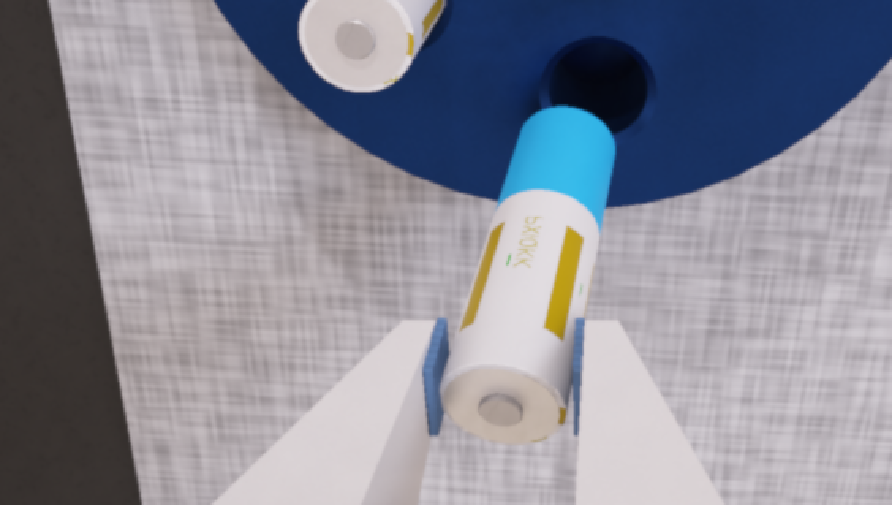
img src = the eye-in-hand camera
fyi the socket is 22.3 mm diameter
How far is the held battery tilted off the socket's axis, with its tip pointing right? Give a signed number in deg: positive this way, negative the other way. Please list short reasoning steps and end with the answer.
Tip at [567, 145]
50 mm back along its center line: [524, 315]
If it were straight, that would be at [556, 258]
The difference has a component of 29.3 px left
At about 5.78 px/mm, that's 29.3 / 5.78 = 5.1 mm
Its back end leans asin(5.1 / 50) = 6° that way, so its tip points right
Final answer: 6
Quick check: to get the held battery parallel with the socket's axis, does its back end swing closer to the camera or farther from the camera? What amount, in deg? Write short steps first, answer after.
Tip at [567, 145]
50 mm back along its center line: [524, 315]
If it were straight, that would be at [556, 258]
The difference has a component of 64.6 px farther from the camera
At about 4.98 px/mm, that's 64.6 / 4.98 = 13.0 mm
Its back end leans asin(13.0 / 50) = 15° that way, so its tip points closer to the camera
Final answer: closer, 15°
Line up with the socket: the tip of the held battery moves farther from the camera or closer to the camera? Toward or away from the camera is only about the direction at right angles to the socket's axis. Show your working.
Tip at [567, 145], socket at [598, 93]
Gap along the axis ≈ 10.4 mm
Pushed straight in, it lands at [569, 128]
Its miss has a component of 36.3 px farther from the camera
Scale that way ≈ 4.19 px/mm
Offset = 36.3 / 4.19 = 8.7 mm
Final answer: closer
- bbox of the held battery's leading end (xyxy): [519, 106, 615, 183]
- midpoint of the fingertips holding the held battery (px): [512, 349]
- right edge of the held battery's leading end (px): [615, 151]
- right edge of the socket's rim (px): [647, 97]
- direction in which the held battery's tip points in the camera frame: [0.12, -0.63, 0.77]
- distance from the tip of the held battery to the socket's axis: 10.6 mm
